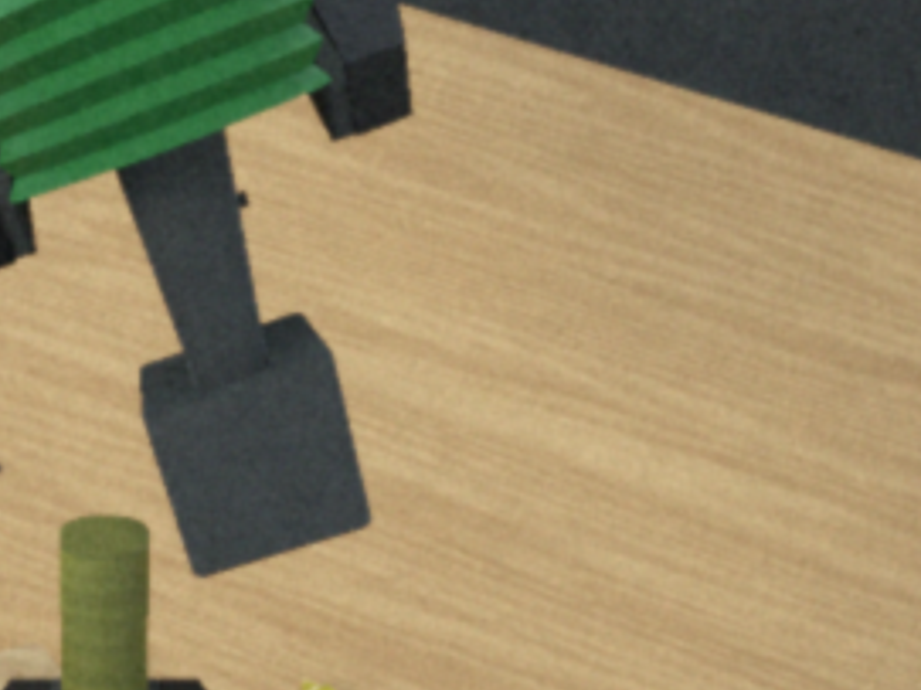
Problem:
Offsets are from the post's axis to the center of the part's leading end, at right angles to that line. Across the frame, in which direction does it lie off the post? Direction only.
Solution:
right
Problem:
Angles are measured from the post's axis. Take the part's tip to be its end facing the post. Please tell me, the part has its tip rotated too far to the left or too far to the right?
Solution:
Too far to the right.
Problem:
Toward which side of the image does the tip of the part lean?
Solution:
Right
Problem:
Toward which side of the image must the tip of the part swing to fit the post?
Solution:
Left
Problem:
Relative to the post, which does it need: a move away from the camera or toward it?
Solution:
away
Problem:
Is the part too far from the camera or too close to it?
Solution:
Too close to the camera, by 7 mm.
